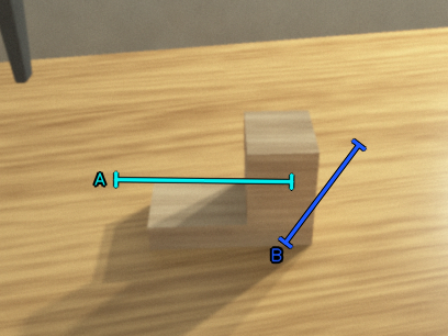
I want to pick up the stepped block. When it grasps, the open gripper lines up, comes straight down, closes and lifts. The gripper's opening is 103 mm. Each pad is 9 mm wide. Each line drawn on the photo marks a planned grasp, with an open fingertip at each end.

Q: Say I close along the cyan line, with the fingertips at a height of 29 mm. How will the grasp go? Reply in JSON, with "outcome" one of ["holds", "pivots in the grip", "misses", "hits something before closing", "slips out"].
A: {"outcome": "hits something before closing"}
